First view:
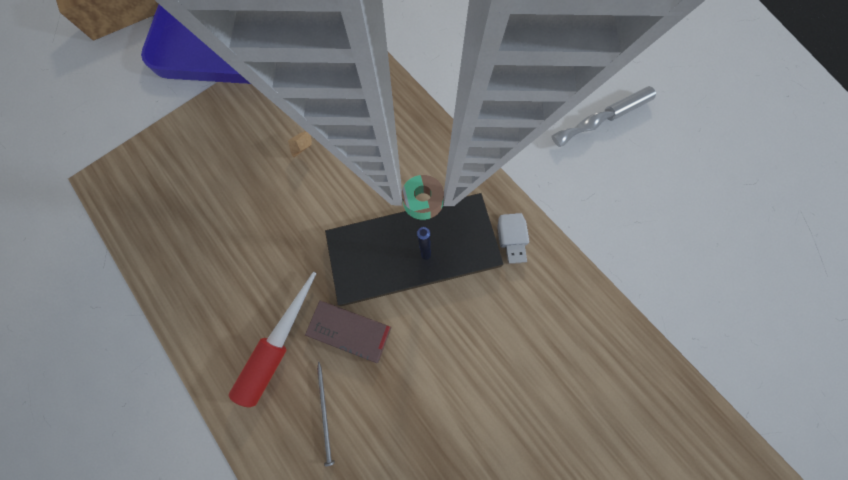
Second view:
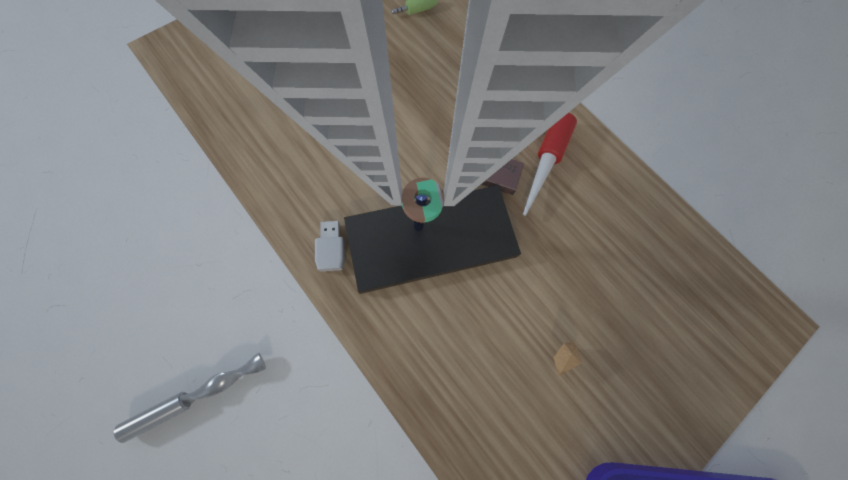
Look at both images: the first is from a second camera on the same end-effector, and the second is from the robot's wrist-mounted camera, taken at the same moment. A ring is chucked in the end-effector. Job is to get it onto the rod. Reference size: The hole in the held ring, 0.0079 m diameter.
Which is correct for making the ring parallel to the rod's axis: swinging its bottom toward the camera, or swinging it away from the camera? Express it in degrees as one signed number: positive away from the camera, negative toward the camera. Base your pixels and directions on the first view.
+6
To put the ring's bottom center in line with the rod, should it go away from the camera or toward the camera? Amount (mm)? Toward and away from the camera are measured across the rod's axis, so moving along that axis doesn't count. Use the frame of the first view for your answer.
toward, 10.9 mm
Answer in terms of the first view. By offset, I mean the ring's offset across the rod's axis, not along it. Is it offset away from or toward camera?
Away
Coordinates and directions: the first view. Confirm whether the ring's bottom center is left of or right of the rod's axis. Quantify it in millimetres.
right, 1.4 mm
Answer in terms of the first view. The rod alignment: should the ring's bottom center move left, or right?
left
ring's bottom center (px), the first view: (423, 201)
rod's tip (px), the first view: (423, 232)
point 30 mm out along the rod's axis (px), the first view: (421, 212)
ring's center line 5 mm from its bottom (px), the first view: (422, 196)
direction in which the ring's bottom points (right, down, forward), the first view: [0.03, 0.35, 0.94]
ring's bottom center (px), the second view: (422, 202)
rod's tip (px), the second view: (421, 193)
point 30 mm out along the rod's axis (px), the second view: (424, 165)
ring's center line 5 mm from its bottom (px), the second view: (422, 199)
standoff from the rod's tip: 14.7 mm
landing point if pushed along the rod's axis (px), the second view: (421, 213)
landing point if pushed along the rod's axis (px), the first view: (424, 211)
